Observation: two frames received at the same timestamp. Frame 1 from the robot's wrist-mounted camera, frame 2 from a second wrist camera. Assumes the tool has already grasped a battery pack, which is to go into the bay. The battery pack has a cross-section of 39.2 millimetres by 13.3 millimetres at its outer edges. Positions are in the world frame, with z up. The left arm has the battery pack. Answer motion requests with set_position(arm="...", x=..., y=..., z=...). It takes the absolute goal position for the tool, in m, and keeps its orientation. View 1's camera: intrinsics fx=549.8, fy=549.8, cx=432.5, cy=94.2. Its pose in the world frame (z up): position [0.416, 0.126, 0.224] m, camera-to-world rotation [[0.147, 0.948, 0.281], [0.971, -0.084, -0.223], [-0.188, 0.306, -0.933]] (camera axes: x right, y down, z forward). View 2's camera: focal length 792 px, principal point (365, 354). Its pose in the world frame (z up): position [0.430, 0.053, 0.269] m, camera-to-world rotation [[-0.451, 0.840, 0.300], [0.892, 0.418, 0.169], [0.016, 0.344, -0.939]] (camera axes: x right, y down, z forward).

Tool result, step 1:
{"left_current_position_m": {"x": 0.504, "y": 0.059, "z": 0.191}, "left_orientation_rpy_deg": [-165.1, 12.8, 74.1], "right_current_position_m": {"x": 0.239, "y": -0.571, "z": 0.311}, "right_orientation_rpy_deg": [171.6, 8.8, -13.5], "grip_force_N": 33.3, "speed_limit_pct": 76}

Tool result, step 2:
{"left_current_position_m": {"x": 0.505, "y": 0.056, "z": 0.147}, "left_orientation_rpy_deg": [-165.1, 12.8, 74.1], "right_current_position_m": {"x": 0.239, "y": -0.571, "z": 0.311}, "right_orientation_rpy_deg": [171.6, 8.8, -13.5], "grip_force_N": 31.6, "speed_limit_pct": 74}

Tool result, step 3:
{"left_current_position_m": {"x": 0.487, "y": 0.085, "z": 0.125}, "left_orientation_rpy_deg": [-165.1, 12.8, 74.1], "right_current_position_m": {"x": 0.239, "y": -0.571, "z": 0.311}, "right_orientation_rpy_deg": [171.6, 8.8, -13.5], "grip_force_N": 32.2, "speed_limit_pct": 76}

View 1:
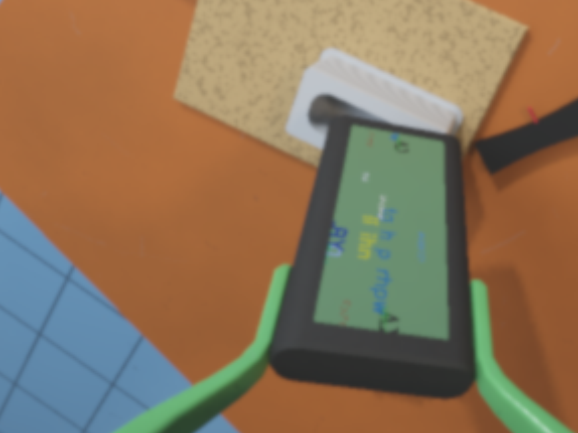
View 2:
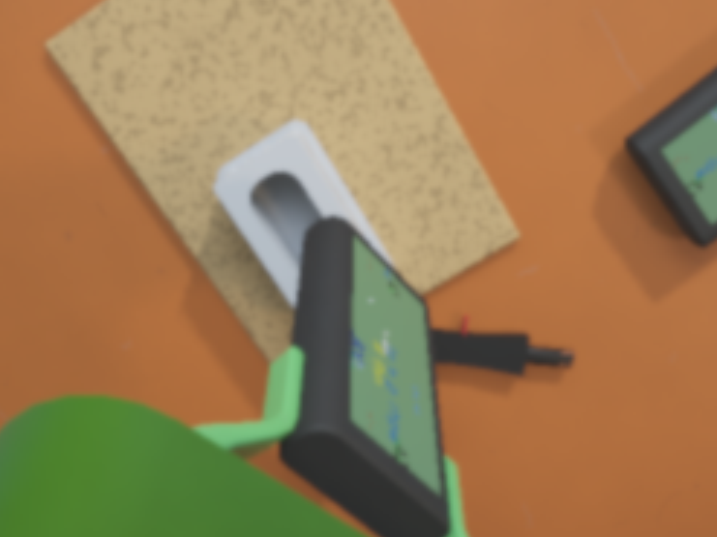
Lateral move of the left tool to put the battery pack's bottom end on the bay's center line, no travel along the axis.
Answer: set_position(arm="left", x=0.490, y=0.069, z=0.125)
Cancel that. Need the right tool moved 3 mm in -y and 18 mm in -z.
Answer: set_position(arm="right", x=0.239, y=-0.574, z=0.293)
